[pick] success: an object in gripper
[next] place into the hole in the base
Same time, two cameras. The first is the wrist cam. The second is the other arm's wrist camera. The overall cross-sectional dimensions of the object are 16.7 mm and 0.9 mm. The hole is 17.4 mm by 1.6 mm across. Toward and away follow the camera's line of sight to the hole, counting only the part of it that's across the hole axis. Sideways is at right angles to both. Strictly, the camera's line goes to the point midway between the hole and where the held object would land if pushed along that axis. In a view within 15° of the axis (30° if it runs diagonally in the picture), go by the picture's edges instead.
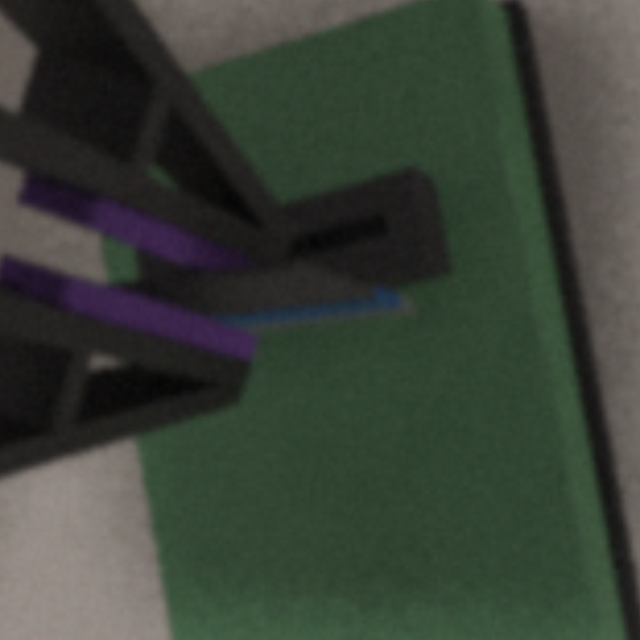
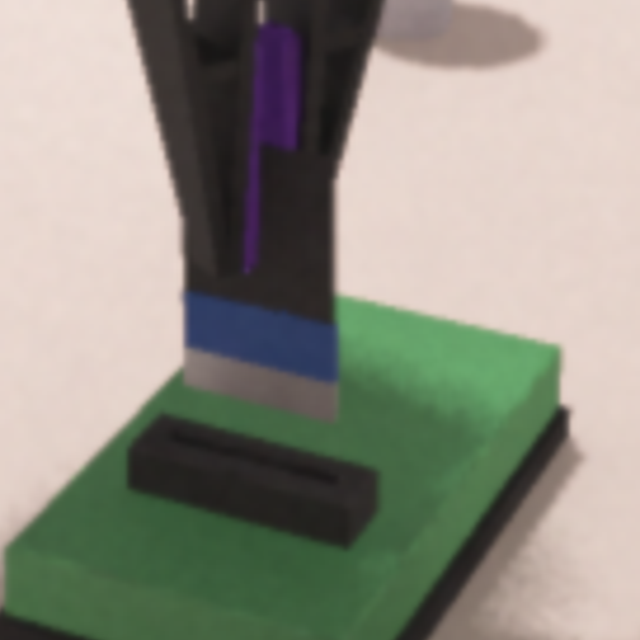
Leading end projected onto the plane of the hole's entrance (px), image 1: (315, 324)
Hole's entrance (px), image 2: (252, 455)
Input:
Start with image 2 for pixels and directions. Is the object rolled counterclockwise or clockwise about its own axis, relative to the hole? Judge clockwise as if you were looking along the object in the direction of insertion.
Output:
Clockwise
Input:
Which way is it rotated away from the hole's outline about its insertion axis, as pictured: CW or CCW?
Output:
CW
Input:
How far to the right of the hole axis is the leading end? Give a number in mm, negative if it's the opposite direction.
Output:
0.6
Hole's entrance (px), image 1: (276, 253)
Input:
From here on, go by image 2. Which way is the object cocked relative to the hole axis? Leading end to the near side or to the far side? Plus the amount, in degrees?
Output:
Near side, 5 degrees
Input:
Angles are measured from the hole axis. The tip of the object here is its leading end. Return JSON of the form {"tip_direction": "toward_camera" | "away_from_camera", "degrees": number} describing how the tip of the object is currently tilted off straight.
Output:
{"tip_direction": "toward_camera", "degrees": 5}
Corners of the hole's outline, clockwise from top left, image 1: (169, 272), (384, 212), (388, 233), (173, 292)
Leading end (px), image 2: (259, 401)
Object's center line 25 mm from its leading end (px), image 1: (163, 284)
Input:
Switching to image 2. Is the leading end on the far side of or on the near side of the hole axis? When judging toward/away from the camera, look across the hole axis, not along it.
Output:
Far side
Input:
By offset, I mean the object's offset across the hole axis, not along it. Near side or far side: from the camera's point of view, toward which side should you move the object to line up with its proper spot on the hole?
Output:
Near side
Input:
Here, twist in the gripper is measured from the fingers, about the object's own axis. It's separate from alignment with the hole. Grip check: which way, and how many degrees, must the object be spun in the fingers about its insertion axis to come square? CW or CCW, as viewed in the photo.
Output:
CW 24°
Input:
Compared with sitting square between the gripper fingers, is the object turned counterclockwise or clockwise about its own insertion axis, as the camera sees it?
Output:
Counterclockwise
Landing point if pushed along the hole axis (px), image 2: (259, 422)
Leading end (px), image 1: (302, 320)
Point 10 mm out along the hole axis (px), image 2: (254, 363)
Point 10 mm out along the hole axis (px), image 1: (216, 227)
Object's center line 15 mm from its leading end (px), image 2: (258, 257)
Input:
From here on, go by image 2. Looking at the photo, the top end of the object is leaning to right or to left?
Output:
left
